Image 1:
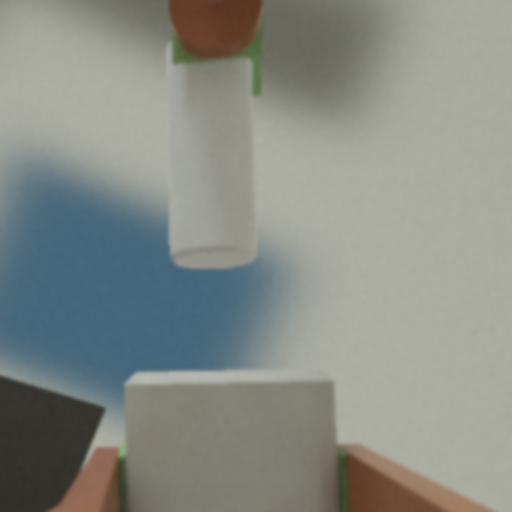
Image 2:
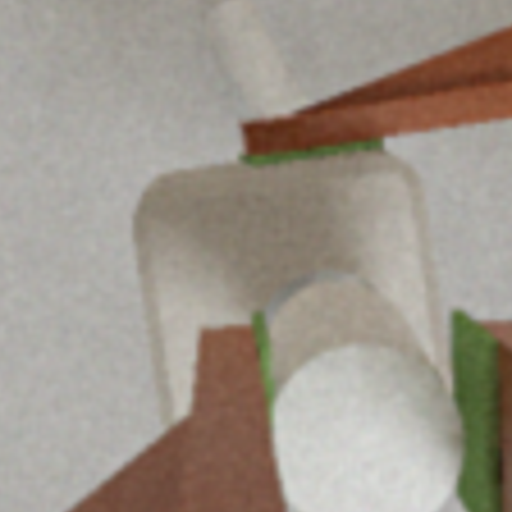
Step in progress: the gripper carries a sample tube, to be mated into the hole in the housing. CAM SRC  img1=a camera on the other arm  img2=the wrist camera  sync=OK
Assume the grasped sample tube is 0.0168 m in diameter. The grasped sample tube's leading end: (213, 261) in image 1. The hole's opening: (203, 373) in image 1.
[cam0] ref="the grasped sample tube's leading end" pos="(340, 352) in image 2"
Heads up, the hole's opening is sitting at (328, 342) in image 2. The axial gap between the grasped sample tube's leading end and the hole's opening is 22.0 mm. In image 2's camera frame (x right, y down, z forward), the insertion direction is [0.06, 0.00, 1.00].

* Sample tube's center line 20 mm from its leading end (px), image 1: (211, 162)
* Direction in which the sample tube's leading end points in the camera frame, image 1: [0.01, 0.99, -0.11]
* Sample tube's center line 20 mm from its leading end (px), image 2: (350, 387)
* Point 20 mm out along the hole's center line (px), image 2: (341, 371)
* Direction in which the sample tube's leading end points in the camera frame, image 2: [0.09, 0.00, 1.00]
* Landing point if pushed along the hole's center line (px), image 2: (326, 322)
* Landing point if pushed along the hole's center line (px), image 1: (216, 373)

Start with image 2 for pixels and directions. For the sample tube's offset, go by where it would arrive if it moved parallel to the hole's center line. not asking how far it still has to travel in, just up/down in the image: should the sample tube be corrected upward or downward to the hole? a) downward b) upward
a

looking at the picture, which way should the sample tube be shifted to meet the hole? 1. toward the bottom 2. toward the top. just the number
1

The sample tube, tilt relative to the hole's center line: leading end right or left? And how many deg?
2° right

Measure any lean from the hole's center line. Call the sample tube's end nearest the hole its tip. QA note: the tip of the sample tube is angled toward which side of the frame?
Right
